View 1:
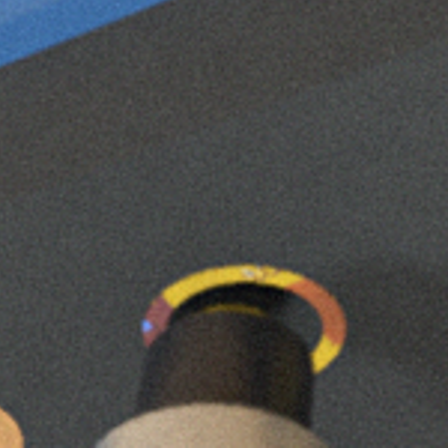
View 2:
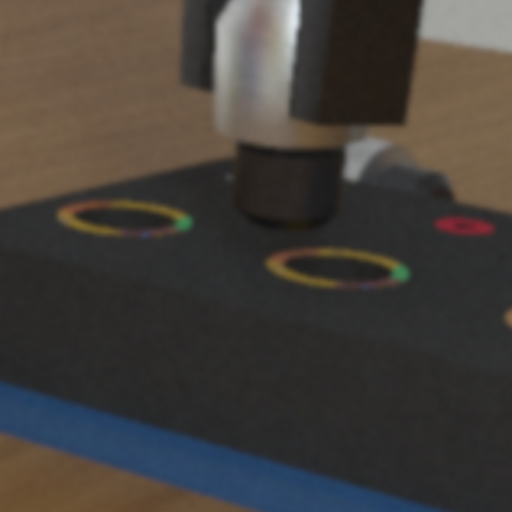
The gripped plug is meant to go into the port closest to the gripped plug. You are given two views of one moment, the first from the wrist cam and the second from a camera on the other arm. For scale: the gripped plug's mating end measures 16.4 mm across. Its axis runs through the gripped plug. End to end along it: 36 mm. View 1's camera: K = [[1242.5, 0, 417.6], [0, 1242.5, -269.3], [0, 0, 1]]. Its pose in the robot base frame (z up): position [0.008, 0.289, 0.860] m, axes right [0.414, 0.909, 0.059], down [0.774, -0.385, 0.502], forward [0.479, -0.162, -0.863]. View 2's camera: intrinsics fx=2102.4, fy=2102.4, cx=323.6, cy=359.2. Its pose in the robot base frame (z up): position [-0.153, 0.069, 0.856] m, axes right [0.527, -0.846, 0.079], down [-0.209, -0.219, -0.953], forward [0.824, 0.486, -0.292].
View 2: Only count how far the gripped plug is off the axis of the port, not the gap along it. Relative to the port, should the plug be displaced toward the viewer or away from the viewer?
Away from the viewer
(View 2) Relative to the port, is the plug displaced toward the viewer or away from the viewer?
Toward the viewer
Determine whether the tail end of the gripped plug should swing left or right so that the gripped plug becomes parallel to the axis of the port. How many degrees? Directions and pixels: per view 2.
1 degree right
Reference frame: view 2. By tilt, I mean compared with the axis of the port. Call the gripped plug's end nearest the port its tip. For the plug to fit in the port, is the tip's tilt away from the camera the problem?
Yes
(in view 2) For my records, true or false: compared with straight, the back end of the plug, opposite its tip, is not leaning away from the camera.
True
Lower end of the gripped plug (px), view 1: (232,345)
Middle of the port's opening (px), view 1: (245,331)
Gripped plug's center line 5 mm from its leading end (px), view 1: (226,392)
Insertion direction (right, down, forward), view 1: [-0.06, -0.50, 0.86]
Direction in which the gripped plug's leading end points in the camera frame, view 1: [-0.02, -0.46, 0.89]
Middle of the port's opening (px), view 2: (338,268)
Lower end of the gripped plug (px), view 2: (286,219)
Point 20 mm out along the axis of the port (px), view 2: (349,138)
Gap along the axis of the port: 8 mm
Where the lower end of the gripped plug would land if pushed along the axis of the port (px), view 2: (282,273)
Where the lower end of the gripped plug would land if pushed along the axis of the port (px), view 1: (238,271)
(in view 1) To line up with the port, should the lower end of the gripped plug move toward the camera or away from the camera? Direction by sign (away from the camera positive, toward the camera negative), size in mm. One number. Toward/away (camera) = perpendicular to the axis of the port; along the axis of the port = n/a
10
